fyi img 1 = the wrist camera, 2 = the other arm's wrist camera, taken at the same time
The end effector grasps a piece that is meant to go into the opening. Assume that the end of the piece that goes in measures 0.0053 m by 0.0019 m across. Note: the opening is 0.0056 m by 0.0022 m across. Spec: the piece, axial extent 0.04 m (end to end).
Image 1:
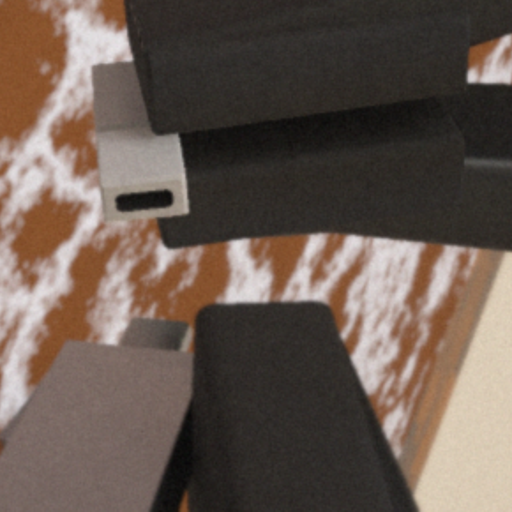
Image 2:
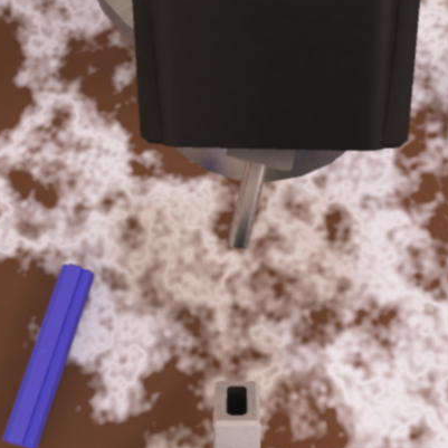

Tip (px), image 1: (160, 328)
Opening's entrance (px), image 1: (144, 200)
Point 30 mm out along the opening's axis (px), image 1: (174, 441)
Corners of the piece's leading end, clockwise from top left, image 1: (129, 315), (191, 321), (192, 342), (130, 336)
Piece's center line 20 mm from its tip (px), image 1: (94, 475)
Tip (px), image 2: (237, 245)
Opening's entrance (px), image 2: (236, 400)
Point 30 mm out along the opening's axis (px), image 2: (236, 121)
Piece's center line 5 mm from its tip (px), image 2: (249, 194)
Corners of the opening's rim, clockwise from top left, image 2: (226, 385), (246, 385), (247, 415), (226, 415)
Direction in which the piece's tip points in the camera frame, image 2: [-0.22, 0.97, 0.13]
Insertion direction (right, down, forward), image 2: [0.00, 0.91, 0.42]
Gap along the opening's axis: 18 mm
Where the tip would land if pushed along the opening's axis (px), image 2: (237, 400)
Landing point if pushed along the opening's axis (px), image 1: (144, 200)

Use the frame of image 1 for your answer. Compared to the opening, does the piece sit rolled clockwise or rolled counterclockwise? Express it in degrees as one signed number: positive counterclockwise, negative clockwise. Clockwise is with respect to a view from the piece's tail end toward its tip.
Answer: -1

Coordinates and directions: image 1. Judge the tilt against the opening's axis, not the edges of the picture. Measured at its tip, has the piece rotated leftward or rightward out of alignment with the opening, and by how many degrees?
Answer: Rightward, 17°

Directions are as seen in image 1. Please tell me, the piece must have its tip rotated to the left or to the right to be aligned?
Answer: To the left.

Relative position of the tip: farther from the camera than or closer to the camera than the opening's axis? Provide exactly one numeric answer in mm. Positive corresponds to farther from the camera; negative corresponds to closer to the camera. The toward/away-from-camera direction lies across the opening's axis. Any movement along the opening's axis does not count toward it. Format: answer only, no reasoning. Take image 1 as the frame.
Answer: 0

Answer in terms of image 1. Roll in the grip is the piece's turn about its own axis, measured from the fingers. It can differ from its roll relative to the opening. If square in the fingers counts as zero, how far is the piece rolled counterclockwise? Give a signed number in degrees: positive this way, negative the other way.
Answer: 3

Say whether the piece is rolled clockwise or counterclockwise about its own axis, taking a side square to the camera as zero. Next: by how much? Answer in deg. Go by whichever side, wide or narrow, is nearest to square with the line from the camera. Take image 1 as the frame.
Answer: Counterclockwise, 24°

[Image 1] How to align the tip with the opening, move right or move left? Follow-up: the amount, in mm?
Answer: 0 mm

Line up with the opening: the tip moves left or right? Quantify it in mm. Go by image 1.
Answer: 0 mm

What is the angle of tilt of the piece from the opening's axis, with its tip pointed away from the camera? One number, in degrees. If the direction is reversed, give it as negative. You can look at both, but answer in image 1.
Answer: 14

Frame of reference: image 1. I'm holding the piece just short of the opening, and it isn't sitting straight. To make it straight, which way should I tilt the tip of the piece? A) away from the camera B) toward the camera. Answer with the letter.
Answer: B
